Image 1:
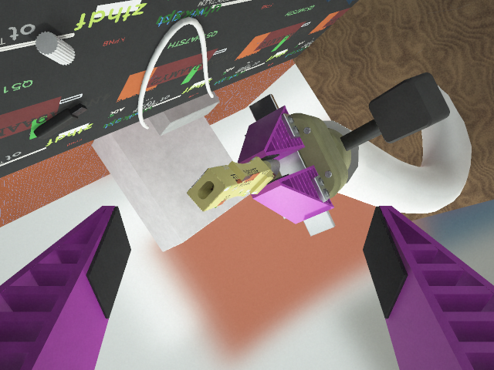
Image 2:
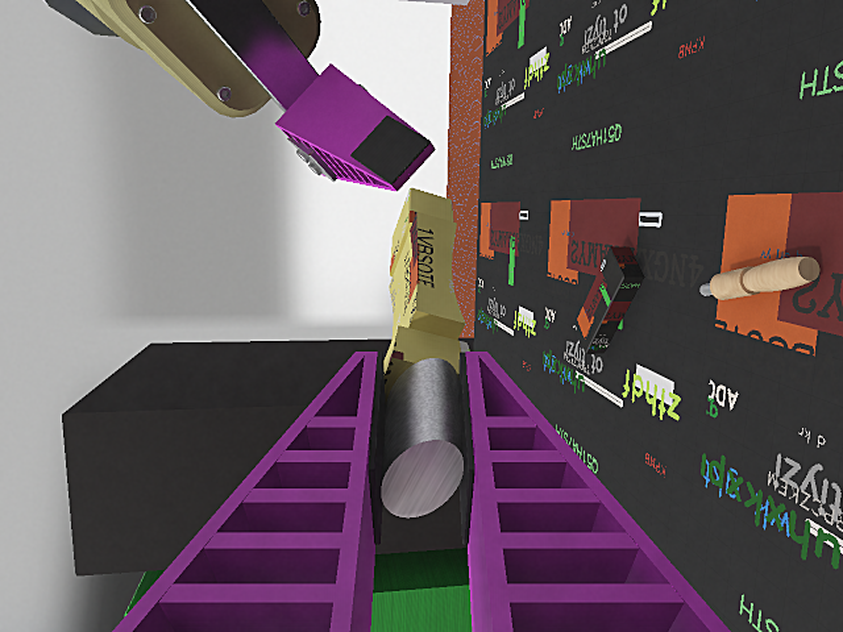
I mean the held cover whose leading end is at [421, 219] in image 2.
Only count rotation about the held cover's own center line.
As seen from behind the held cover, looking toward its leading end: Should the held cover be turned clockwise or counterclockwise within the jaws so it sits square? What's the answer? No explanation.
Counterclockwise
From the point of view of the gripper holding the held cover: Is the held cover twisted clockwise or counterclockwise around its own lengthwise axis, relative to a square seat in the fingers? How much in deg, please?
Clockwise, 18.5 degrees
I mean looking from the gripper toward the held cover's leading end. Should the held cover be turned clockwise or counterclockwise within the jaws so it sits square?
Counterclockwise
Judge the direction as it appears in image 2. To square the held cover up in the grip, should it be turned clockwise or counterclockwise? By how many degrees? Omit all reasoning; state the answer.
Counterclockwise, 18.5 degrees
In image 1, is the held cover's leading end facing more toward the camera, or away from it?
Toward
